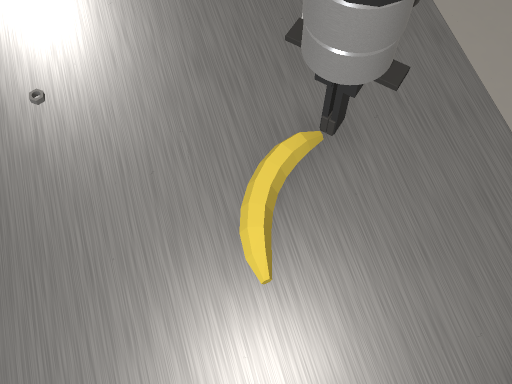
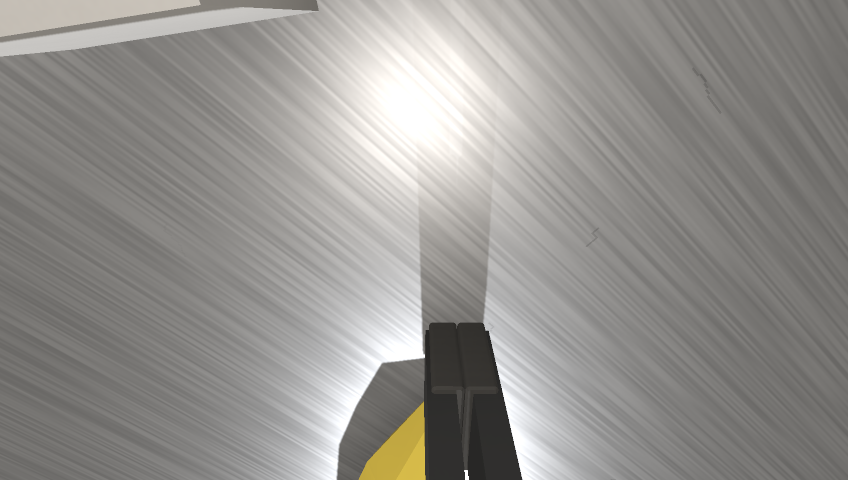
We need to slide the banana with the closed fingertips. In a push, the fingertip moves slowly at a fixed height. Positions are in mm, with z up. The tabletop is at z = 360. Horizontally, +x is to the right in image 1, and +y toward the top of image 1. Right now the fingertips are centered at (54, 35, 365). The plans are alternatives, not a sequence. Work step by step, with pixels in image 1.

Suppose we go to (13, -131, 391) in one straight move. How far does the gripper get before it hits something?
Path of the gripper's tip: (331, 124) to (293, 288)
Height above the table: 5 mm to 31 mm
After 3 mm, a finger hits the banana at (319, 130).
Answer: About 3 mm

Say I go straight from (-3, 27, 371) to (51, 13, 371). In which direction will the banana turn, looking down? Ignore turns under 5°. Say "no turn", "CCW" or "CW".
Center of mass: (270, 192)
Path: (269, 127) to (330, 140)
Looking along the push, its line passes 64 mm left of the center of mass.
Pushing on the left turns it clockwise.
Answer: CW

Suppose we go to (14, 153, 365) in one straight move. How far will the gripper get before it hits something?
Path of the gripper's tip: (331, 124) to (285, 27)
Height above the table: 5 mm to 5 mm
After 91 mm, a finger hits the block at (299, 41).
Answer: About 91 mm
